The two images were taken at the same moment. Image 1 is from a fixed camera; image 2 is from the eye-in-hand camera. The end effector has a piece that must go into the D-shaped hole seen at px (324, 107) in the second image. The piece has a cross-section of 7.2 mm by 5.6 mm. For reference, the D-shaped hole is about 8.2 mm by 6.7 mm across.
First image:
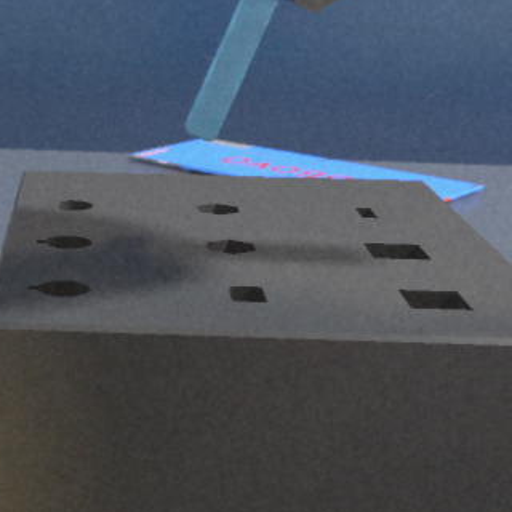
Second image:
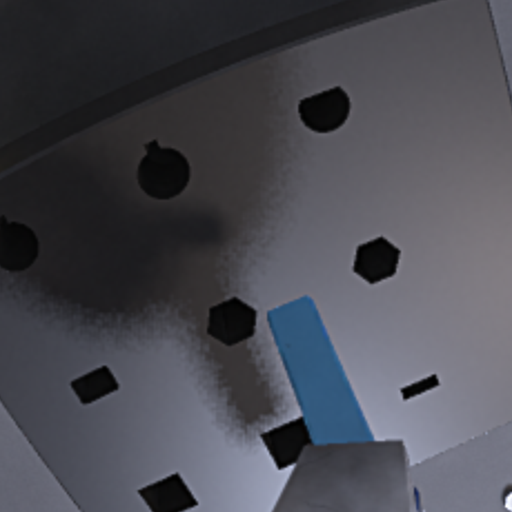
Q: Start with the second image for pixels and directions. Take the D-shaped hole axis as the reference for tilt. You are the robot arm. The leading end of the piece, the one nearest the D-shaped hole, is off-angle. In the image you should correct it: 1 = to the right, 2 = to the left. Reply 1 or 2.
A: 1
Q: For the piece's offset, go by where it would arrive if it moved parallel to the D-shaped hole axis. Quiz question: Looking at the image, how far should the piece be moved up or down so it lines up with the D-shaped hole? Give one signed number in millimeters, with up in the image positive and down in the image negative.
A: +25.4 mm
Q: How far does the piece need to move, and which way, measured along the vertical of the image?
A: 25.4 mm toward the top
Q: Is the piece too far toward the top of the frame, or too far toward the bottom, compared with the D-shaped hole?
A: Too far toward the bottom
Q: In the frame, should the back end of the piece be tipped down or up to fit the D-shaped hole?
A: up
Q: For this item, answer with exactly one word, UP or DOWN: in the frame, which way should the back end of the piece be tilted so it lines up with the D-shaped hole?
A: UP
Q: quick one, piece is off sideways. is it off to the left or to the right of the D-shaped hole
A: to the left
